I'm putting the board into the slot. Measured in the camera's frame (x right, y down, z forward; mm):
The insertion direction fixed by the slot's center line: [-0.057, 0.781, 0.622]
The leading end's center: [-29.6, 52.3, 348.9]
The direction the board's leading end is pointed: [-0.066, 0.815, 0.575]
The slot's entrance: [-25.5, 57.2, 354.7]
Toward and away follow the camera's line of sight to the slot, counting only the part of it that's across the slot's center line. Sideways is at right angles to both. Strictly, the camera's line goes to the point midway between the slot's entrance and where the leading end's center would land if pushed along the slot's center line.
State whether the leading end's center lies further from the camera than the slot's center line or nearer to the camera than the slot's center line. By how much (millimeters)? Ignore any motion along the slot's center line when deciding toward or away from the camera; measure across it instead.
nearer, 1.3 mm

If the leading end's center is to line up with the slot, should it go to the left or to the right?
right

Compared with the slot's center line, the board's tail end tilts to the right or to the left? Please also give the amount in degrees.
right, 1°
